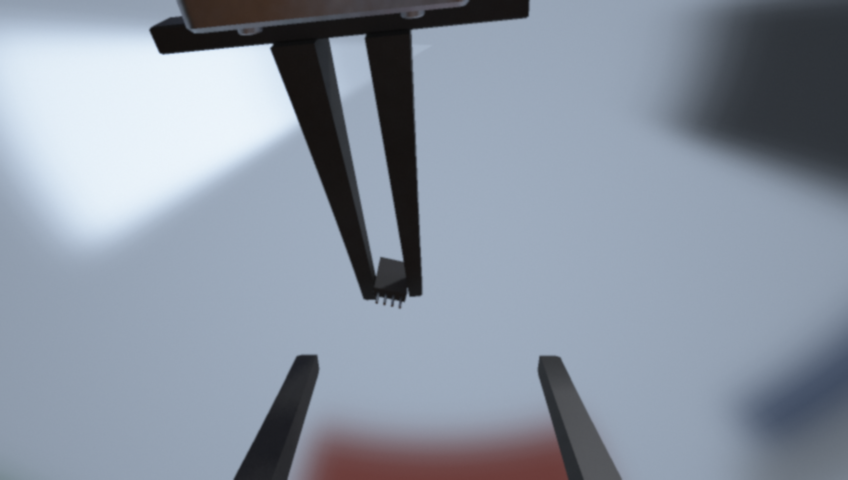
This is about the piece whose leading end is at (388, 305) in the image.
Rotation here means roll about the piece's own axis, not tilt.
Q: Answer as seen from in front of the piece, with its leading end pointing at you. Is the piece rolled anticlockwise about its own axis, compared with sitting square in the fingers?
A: no
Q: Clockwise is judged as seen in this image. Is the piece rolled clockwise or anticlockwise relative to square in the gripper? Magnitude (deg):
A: clockwise, 19.2 degrees
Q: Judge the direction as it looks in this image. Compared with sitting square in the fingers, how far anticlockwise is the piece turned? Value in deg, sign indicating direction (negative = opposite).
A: -19.2
